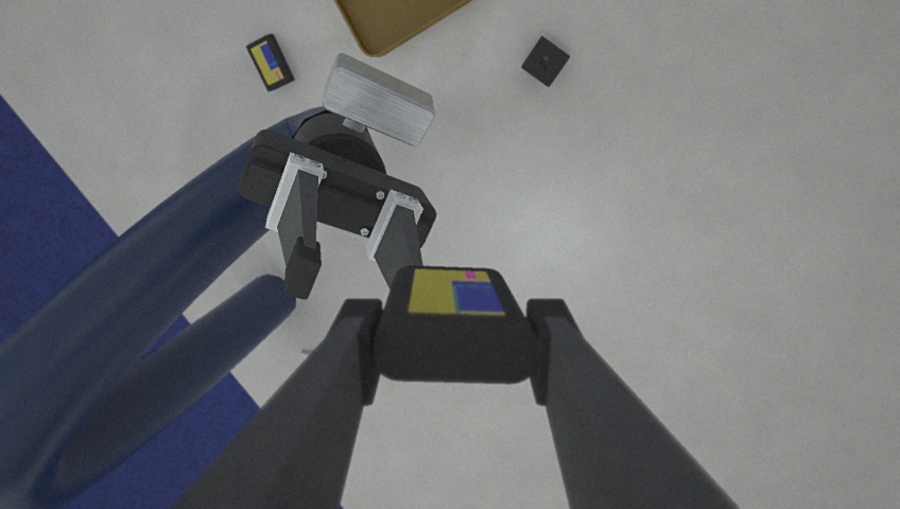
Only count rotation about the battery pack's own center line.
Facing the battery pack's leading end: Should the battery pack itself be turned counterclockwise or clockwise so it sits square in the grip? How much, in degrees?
Clockwise, 3°
